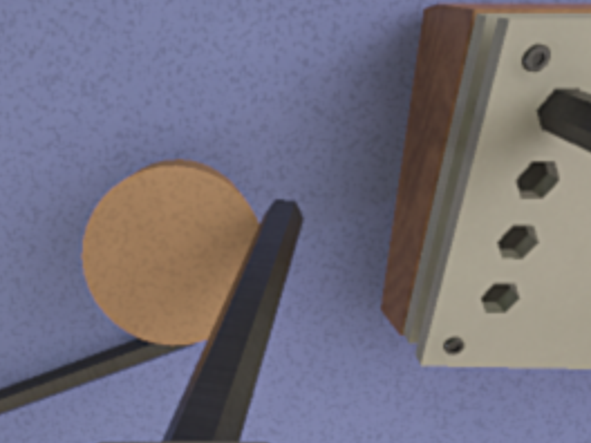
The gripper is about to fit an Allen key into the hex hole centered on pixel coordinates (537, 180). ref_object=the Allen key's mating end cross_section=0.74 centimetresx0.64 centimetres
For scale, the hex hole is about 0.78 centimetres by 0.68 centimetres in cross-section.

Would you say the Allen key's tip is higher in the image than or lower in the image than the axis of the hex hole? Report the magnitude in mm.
Lower, 6.8 mm
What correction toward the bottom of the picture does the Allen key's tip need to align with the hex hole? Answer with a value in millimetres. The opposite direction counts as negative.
-6.8
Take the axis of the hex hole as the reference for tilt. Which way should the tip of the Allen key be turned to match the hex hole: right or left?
Left
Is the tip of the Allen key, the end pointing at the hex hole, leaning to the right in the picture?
Yes
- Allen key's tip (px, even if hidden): (284, 215)
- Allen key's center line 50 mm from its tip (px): (227, 367)
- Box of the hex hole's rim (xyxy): [516, 160, 559, 198]
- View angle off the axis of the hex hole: 32°
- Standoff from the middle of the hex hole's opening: 0.9 mm
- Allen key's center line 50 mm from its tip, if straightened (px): (333, 373)
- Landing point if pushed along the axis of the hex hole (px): (283, 214)
